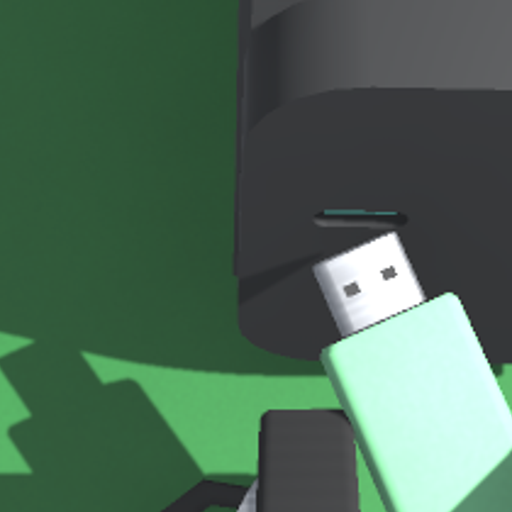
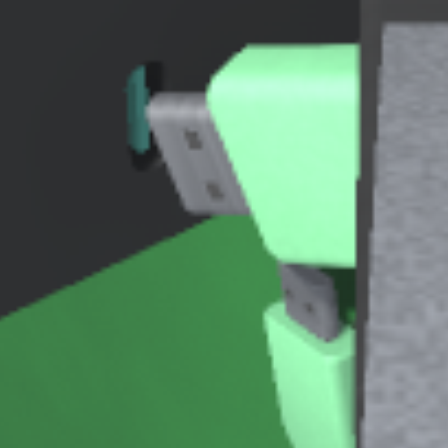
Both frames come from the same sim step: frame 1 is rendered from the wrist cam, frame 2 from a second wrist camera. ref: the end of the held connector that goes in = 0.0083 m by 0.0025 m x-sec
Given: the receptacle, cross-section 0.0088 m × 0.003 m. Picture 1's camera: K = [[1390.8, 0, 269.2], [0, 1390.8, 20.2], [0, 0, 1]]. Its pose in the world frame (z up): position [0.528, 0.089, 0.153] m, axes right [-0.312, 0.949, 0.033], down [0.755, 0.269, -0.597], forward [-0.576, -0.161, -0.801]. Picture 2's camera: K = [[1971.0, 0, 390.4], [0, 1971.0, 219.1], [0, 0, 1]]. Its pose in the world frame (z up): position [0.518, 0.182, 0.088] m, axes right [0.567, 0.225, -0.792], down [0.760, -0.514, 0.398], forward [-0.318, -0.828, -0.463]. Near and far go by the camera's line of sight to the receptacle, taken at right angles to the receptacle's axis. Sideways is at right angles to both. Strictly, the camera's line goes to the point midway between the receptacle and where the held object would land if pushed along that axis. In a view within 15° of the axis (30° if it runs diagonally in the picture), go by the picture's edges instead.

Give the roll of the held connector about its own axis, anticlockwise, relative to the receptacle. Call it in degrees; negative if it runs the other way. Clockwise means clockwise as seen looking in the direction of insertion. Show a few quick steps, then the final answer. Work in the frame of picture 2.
Across its tip, its midline runs from [151, 96] to [198, 208]
Matched to the receptacle, that would run from [153, 94] to [196, 210]
So it's rolled about 3° anticlockwise
So: +3
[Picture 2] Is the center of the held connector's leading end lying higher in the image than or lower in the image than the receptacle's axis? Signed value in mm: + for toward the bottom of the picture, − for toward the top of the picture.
+0.4
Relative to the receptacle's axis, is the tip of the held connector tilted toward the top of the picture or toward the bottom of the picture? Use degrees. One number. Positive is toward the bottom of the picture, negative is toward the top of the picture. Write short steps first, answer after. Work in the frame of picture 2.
Tip at [175, 153]
10 mm back along its center line: [300, 157]
If it were straight, that would be at [268, 245]
The difference has a component of 85.4 px toward the top of the picture
At about 17.05 px/mm, that's 85.4 / 17.05 = 5.0 mm
Its tail end leans asin(5.0 / 10) = 30° that way, so its tip points toward the bottom of the picture
So: +30
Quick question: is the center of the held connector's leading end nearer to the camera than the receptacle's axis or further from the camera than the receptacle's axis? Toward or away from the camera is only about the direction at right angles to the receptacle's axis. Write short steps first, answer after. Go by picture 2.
Picture 2: tip at [175, 153], receptacle at [149, 117]
Picture 1: tip at [353, 248], receptacle at [360, 219]
Let g be the gap along the axis, d the offset away from picture 2's camera, and s the offset downward in picture 2
s ≈ 0.4 mm
In picture 2 it looks 2.7 mm out along the axis: 0.75 g + 0.66 d = 2.7
In picture 1 it looks -0.8 mm across the axis (right is positive): -0.91 d - 0.41 s = -0.8
Solving: g = 3.0 mm, d = 0.7 mm
So: Further
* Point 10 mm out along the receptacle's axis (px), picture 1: [365, 320]
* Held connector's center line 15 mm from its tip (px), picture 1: [423, 406]
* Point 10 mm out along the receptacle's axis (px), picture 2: [240, 207]
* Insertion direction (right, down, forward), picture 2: [-0.61, -0.56, 0.56]
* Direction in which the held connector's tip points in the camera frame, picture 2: [-0.80, -0.04, 0.60]
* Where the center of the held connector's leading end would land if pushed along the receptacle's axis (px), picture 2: [149, 127]
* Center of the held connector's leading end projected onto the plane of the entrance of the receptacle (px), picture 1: [352, 219]
